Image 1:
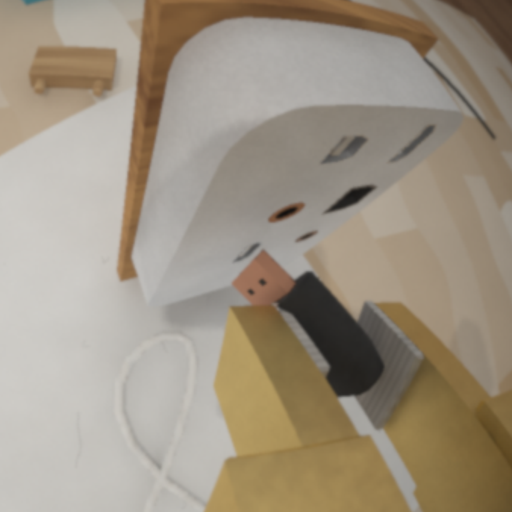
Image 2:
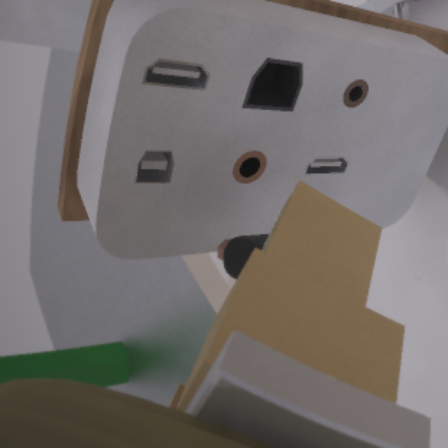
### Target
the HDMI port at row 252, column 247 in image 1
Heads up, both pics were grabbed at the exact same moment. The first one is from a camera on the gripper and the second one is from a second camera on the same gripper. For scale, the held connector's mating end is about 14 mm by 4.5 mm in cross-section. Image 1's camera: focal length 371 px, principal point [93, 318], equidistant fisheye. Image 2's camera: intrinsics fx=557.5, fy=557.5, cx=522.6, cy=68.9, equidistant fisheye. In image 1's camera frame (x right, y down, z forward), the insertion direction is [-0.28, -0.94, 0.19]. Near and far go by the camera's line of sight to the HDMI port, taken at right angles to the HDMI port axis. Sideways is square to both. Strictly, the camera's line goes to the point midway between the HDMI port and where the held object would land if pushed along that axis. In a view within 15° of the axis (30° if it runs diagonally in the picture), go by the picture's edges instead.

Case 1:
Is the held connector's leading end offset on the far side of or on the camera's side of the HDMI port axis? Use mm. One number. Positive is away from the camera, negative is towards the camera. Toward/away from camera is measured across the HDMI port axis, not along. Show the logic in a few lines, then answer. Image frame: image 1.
Image 1: tip at [247, 265], HDMI port at [247, 252]
Image 2: tip at [241, 246], HDMI port at [328, 165]
Let g be the gap along the axis, d the offset away from image 1's camera, and s the offset to the right in image 1
s ≈ -1.1 mm
In image 1 it looks 2.4 mm out along the axis: 0.98 g + 0.22 d = 2.4
In image 2 it looks 30.3 mm across the axis (down is positive): -0.88 d - 0.48 s = 30.3
Solving: g = 10.0 mm, d = -33.8 mm
Answer: -33.8
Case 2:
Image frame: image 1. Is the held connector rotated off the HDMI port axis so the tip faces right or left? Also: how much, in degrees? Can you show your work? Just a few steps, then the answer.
Tip at [247, 265]
30 mm back along its center line: [344, 369]
If it were straight, that would be at [295, 408]
The difference has a component of 59.7 px right
At about 4.8 px/mm, that's 59.7 / 4.8 = 12.4 mm
Its rear end leans asin(12.4 / 30) = 24° that way, so its tip points left
Answer: 24° left
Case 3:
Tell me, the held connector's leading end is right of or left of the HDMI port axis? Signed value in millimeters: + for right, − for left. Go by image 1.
-1.1
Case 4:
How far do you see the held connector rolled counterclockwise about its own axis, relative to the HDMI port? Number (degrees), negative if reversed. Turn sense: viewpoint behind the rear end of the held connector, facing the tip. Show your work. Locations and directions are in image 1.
Across its tip, its midline runs from [241, 272] to [254, 258]
Matched to the HDMI port, that would run from [241, 272] to [254, 258]
So it's rolled about 0°
Answer: 0
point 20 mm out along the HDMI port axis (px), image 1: [272, 317]
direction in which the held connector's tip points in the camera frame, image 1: [-0.68, -0.70, 0.19]
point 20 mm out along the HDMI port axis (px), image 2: [371, 207]
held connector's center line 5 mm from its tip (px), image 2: [251, 251]
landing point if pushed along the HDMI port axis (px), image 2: [223, 222]
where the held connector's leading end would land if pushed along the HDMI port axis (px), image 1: [229, 220]
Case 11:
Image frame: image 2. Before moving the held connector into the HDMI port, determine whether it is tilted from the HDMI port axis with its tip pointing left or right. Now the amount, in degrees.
18° left
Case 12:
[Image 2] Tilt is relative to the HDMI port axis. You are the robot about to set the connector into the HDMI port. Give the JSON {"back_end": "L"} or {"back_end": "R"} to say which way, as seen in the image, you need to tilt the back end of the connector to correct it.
{"back_end": "L"}
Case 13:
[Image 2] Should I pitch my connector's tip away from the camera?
No.
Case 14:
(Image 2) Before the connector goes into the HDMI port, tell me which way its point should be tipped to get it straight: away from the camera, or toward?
Toward
